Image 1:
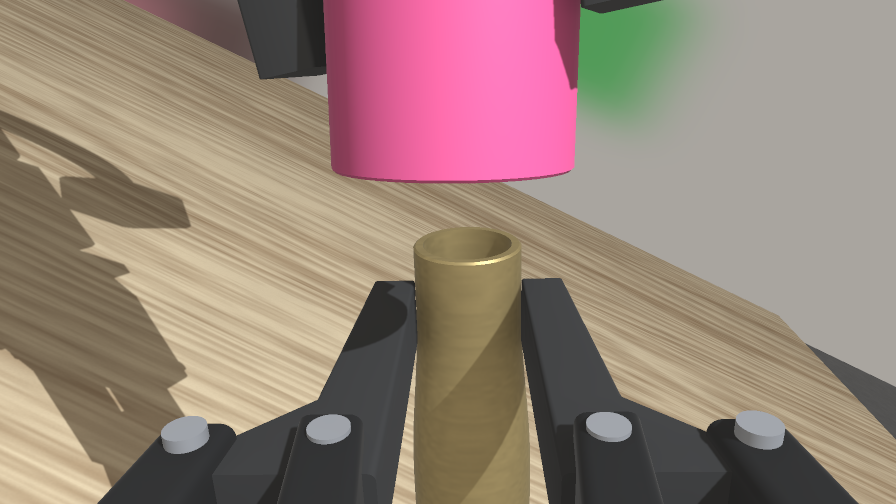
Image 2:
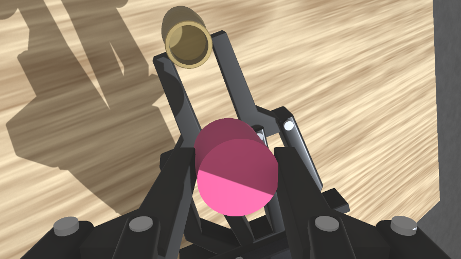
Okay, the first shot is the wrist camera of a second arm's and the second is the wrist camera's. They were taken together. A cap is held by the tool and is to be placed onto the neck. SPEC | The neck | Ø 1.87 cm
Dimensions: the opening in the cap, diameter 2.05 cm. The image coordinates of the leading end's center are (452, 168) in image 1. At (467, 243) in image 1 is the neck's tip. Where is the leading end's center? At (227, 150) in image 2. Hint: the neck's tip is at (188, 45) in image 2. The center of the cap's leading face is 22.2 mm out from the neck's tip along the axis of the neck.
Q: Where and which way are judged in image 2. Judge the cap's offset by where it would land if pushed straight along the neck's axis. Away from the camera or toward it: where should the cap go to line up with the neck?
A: Toward it

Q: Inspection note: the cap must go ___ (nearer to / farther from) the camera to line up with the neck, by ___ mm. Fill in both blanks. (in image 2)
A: Nearer to, 37.7 mm

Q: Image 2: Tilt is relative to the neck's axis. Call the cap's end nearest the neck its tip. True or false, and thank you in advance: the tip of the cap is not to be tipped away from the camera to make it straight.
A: True

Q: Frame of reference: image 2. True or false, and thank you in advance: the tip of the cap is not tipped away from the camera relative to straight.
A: False
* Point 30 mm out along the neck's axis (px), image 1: (463, 62)
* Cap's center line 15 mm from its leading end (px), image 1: (451, 18)
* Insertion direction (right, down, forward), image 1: [0.03, 0.93, 0.36]
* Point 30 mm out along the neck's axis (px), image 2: (194, 59)
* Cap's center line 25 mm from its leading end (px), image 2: (238, 176)
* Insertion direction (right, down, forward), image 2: [-0.17, -0.38, 0.91]
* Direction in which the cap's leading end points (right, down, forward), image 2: [-0.15, -0.27, 0.95]
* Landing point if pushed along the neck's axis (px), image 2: (218, 128)
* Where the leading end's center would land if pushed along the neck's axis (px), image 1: (457, 352)

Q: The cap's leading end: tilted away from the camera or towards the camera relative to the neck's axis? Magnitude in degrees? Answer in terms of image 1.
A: Towards, 7°
